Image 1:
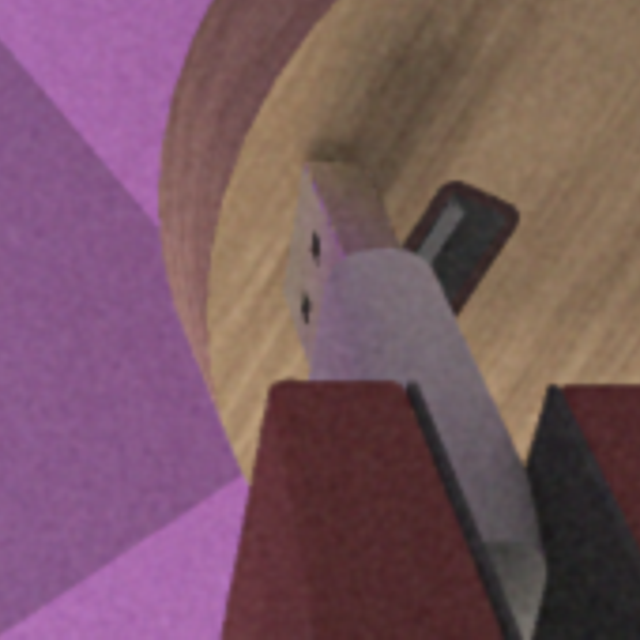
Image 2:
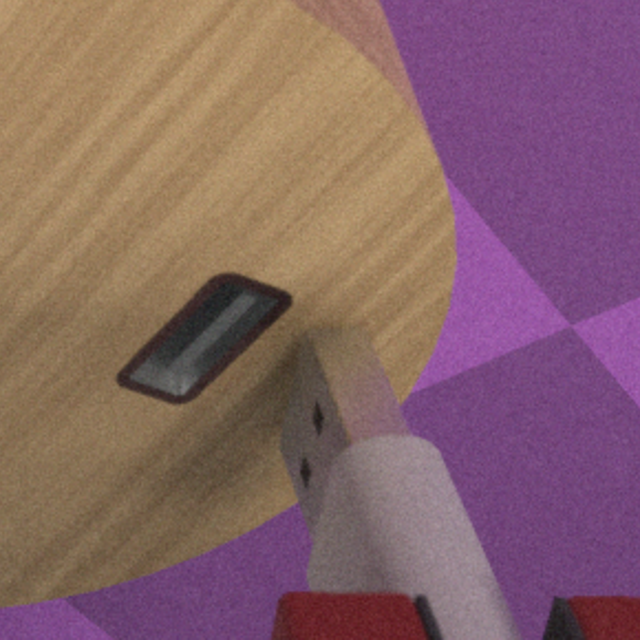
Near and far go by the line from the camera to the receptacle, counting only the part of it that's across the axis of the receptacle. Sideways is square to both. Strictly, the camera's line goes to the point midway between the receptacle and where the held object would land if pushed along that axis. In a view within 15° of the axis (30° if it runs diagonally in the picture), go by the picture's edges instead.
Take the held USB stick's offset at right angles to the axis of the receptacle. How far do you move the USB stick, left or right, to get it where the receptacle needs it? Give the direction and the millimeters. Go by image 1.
5.4 mm right

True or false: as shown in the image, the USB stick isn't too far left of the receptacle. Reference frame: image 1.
False

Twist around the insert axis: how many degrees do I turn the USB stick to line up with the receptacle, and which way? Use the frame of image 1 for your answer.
25°, clockwise

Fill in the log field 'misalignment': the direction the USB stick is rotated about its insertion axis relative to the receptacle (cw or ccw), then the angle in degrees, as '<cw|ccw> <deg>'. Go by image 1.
ccw 25

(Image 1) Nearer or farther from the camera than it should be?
nearer

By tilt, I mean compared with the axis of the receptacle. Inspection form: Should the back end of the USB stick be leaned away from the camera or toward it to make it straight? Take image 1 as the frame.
The back end should be leaned 6° toward the camera.

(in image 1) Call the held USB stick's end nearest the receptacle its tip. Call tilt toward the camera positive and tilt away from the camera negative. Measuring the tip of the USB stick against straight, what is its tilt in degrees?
+6°

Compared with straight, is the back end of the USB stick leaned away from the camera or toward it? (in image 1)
Away from the camera

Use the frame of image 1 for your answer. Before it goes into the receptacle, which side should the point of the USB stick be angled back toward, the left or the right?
It should be angled back toward the left.
